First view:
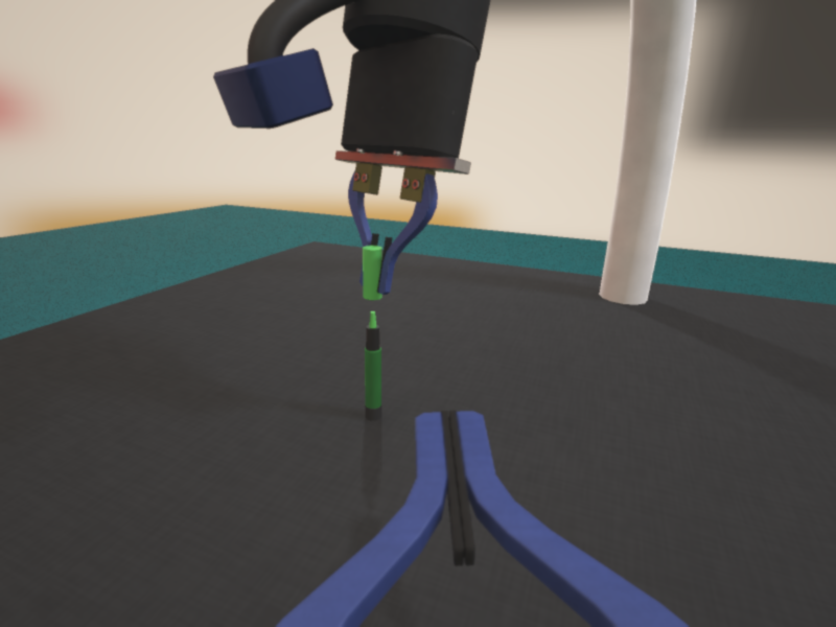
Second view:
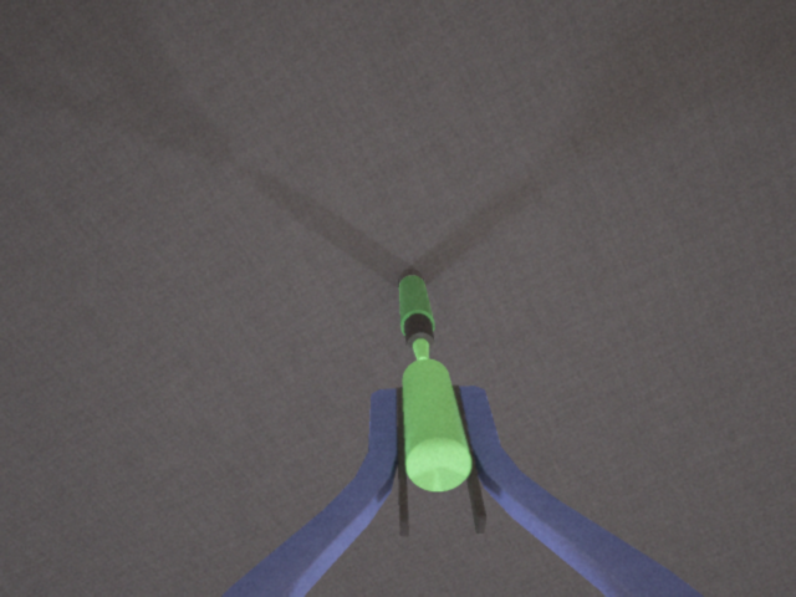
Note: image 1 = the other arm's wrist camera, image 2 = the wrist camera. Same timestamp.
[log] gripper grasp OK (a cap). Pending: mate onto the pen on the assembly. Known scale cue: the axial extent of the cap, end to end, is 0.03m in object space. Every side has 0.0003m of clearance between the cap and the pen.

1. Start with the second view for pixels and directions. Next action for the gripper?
It's lined up and straight, so slide it straight on.
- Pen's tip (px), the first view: (372, 312)
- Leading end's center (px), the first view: (372, 297)
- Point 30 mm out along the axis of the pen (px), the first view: (372, 263)
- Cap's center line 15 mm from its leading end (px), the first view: (372, 273)
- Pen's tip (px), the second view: (423, 361)
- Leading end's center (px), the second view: (425, 379)
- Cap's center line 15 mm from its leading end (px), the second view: (431, 415)
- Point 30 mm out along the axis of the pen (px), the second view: (433, 431)
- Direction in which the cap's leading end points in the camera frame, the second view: [-0.01, -0.31, 0.95]
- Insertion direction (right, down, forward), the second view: [-0.01, -0.31, 0.95]
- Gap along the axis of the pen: 9.5 mm
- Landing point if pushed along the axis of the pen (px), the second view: (423, 361)
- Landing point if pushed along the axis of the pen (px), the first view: (372, 312)
